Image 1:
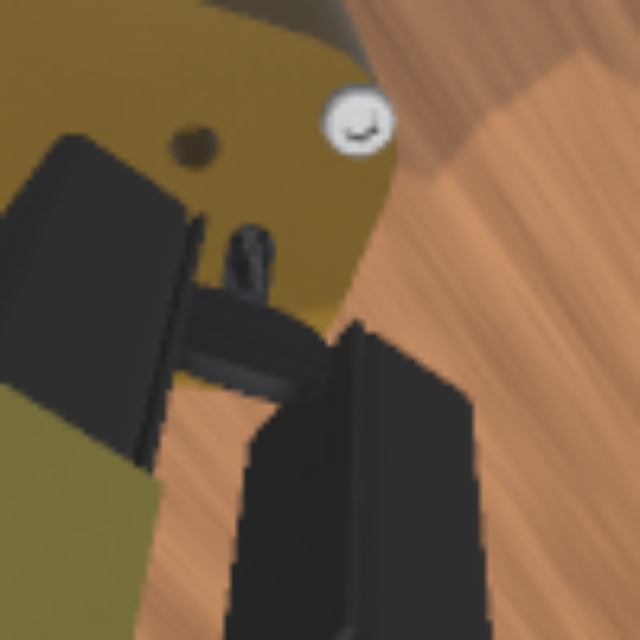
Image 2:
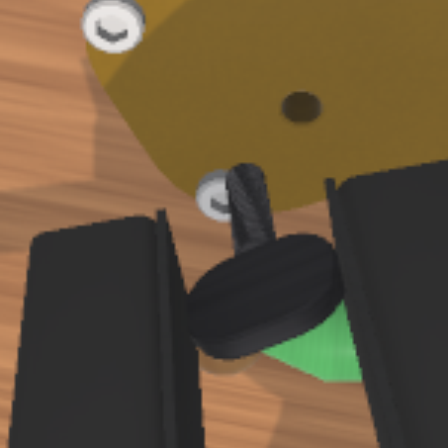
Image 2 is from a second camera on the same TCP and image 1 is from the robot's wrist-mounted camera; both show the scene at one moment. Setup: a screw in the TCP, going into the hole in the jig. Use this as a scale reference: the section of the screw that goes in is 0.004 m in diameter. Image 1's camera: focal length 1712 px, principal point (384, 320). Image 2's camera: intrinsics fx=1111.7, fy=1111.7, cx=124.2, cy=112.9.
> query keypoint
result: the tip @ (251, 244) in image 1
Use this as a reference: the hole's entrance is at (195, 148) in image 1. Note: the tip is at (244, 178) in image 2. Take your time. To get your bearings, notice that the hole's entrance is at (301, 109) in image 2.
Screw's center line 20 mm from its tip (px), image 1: (232, 364)
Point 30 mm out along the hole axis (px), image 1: (220, 322)
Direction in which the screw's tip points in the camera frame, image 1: [0.00, -0.47, 0.88]
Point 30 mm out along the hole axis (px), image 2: (299, 327)
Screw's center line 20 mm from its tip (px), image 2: (266, 320)
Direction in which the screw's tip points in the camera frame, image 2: [0.00, -0.54, 0.84]
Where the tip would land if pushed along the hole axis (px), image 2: (249, 108)
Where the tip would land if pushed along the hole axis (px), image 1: (240, 185)
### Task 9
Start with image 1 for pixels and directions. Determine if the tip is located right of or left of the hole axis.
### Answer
Right
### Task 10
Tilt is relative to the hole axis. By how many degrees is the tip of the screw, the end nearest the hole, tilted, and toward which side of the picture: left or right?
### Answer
9° to the right
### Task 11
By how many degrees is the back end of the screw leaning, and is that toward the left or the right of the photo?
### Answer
9°, toward the left.
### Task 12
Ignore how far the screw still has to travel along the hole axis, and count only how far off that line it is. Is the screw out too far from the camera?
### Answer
Yes
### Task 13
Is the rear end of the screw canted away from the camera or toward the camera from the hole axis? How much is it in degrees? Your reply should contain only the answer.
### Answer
Toward, 3 degrees
